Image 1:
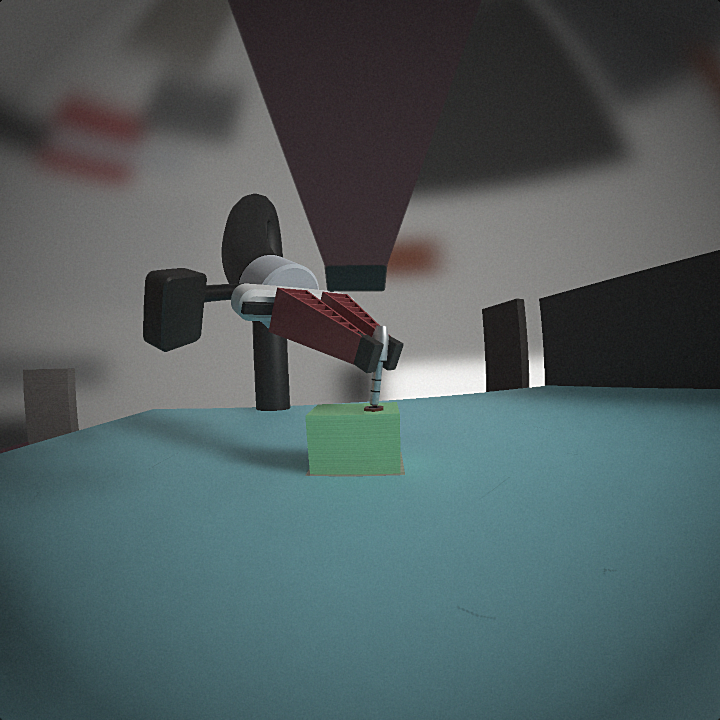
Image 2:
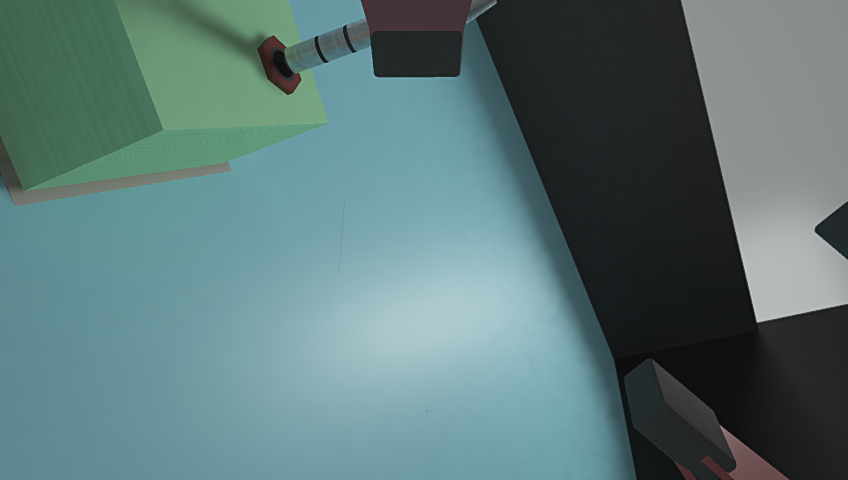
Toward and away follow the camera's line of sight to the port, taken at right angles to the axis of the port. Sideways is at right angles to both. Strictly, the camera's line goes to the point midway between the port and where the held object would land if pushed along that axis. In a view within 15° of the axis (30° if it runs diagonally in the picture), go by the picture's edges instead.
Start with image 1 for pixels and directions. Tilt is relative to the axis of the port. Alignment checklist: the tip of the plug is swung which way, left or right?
left
